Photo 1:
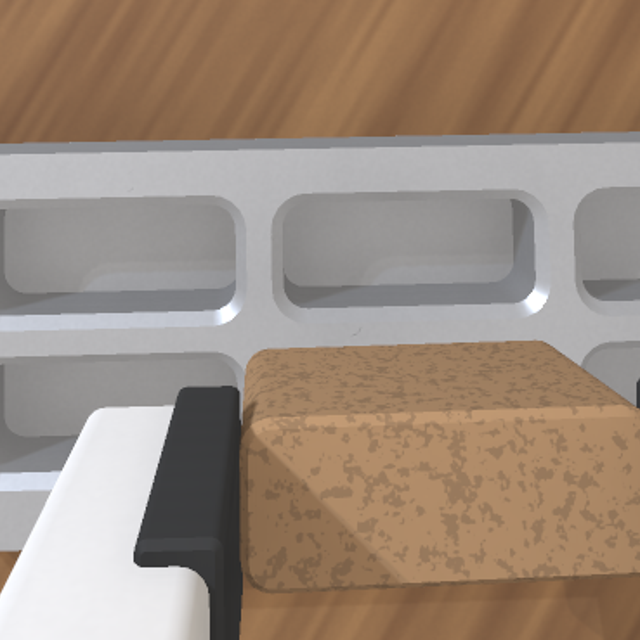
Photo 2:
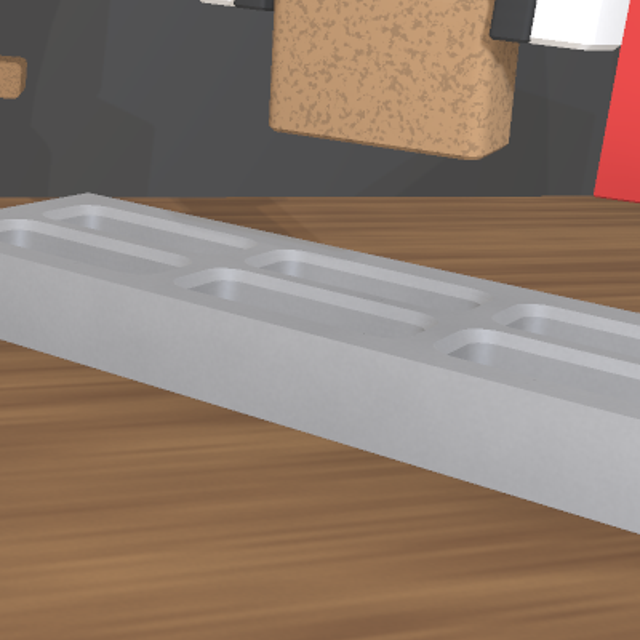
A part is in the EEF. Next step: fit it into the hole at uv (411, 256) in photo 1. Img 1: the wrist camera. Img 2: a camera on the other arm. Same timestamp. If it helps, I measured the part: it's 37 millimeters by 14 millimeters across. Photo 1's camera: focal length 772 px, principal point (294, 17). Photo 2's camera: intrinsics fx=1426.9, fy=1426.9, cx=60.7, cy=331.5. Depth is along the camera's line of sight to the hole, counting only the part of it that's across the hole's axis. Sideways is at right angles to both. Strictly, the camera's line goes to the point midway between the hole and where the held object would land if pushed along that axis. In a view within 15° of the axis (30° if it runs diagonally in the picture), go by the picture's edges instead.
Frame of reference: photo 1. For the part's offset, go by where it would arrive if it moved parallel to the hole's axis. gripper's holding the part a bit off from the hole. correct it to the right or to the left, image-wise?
to the right
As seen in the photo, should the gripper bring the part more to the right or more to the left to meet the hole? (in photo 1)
It should bring it more to the right.
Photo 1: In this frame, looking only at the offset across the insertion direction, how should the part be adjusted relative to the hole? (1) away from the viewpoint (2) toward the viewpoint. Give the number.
2
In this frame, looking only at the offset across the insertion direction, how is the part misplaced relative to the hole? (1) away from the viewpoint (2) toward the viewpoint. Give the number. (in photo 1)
1
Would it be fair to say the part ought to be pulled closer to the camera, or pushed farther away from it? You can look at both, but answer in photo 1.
pulled
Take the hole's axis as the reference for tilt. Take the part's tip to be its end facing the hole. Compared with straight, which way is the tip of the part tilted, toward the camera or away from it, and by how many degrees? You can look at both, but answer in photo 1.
Away from the camera, 5°
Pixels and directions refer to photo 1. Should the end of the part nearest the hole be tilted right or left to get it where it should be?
right
